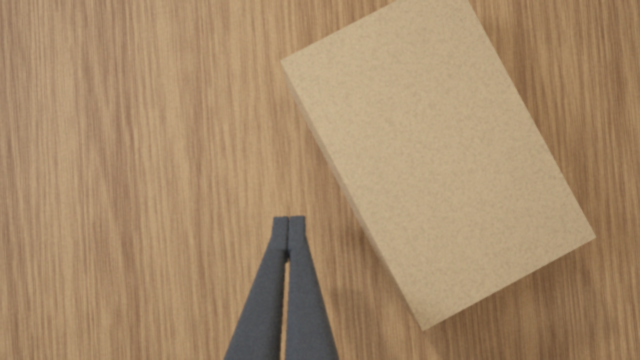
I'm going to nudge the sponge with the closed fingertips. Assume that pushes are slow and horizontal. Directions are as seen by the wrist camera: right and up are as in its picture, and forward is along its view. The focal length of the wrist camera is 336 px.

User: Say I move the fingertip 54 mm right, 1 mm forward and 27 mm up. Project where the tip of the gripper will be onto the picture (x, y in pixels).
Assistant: [438, 148]

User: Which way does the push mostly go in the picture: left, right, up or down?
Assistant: right

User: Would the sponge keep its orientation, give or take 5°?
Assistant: Yes
